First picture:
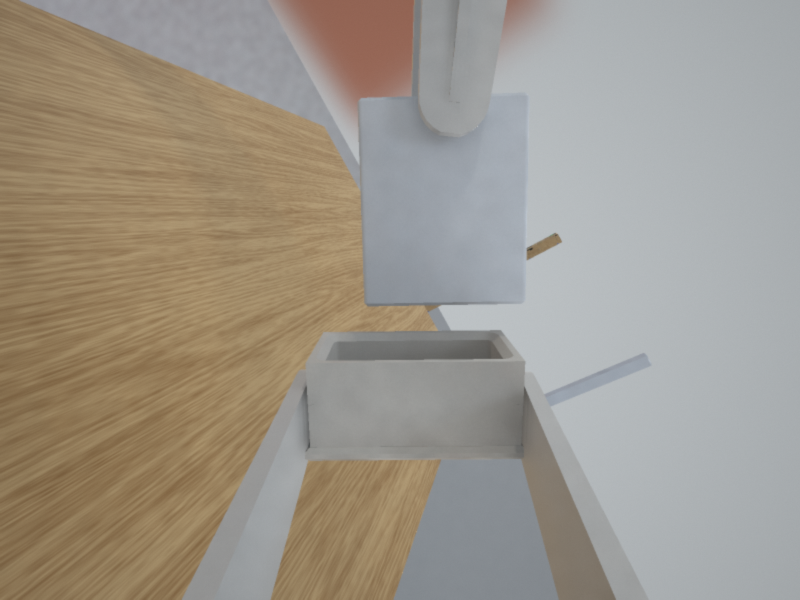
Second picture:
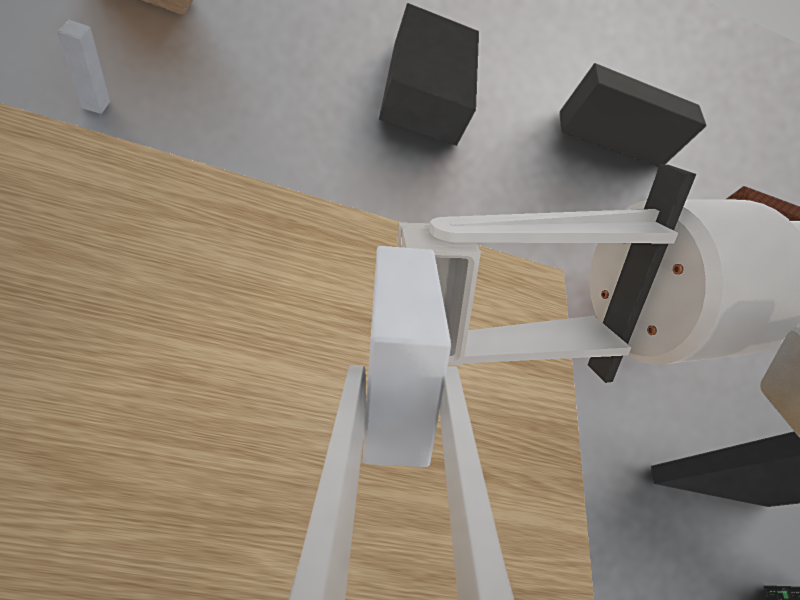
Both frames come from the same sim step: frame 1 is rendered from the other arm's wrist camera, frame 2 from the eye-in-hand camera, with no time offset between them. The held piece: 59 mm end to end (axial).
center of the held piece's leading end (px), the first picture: (442, 300)
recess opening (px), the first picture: (413, 344)
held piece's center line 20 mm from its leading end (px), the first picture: (441, 236)
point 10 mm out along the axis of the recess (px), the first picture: (413, 311)
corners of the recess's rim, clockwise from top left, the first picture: (334, 335), (491, 333), (506, 356), (322, 358)
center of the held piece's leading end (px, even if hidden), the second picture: (400, 302)
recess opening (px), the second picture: (437, 312)
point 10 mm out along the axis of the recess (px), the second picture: (440, 325)
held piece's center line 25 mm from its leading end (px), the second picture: (401, 339)
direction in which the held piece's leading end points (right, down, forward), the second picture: [-0.01, -0.51, 0.86]
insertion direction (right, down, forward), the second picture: [-0.07, -0.50, 0.86]
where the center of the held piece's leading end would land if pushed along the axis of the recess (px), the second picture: (398, 291)
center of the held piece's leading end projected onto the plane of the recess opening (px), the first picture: (442, 328)
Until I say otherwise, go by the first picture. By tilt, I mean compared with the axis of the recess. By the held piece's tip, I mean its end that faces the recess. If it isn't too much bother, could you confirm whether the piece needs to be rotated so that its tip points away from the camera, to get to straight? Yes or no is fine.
Yes
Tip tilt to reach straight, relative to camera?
3° away from the camera.
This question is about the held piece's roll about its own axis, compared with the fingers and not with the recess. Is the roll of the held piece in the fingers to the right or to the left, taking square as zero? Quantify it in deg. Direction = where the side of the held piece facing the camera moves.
left, 5 deg
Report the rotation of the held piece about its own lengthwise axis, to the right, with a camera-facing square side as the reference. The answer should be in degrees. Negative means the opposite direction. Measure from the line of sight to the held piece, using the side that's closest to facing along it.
+3
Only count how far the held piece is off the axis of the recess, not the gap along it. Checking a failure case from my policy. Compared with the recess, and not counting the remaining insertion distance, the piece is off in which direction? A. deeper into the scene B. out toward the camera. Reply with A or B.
A
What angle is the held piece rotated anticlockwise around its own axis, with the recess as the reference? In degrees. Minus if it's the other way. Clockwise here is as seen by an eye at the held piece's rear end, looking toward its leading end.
-2
